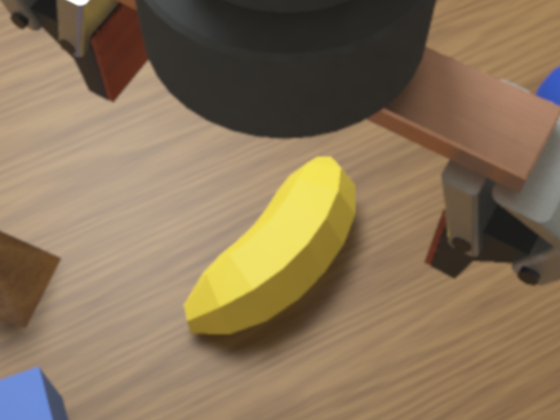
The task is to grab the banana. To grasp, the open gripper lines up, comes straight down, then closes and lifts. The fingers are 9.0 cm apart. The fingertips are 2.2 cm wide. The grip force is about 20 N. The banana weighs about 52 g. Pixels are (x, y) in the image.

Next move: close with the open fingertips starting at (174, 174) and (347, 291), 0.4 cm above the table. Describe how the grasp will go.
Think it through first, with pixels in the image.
Way in: clear.
The fingers overlap it by 2.6 cm from their tips.
Width at the pads: 3.5 cm
Once gripped, the pads press on it head-on.
Weight: about 52 g
Center of mass: (282, 245), 0.6 cm horizontally from the middle of where it's gripped
The pads can hold that.
Answer: It's held firmly, and lifts cleanly.
